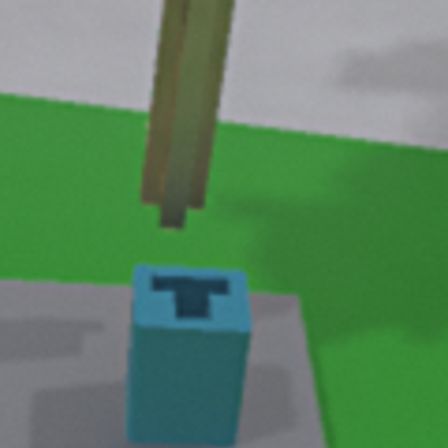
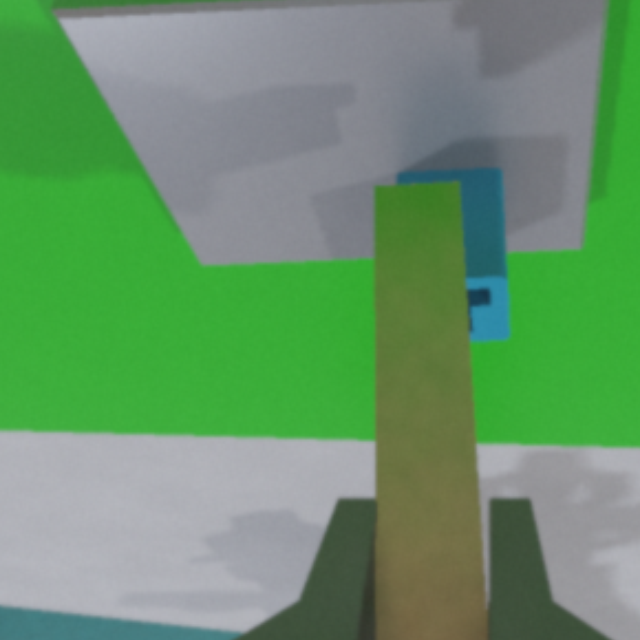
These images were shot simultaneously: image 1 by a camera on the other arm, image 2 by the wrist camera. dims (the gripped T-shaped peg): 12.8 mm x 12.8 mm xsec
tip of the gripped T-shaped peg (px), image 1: (171, 216)
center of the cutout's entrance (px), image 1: (192, 297)
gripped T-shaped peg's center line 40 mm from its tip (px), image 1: (198, 17)
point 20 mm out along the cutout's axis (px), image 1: (202, 198)
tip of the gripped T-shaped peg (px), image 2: (420, 208)
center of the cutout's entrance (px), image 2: (453, 312)
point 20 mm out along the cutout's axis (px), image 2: (454, 405)
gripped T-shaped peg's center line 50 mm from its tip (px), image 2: (431, 506)
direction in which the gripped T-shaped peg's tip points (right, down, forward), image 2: [-0.07, -0.90, 0.43]
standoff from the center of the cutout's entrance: 0.4 mm
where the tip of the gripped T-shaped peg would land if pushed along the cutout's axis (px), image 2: (420, 206)
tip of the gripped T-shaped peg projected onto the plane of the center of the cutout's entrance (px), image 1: (170, 217)

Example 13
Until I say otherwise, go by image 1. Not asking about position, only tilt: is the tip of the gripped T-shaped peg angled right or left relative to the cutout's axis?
left

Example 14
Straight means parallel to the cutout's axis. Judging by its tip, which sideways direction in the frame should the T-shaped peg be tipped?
Right

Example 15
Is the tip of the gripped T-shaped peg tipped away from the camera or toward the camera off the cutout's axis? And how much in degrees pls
0°

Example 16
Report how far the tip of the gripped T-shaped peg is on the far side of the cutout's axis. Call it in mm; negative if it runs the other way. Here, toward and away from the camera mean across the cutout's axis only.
+29.0

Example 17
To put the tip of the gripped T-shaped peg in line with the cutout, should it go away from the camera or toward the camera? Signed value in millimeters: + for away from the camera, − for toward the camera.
-29.0
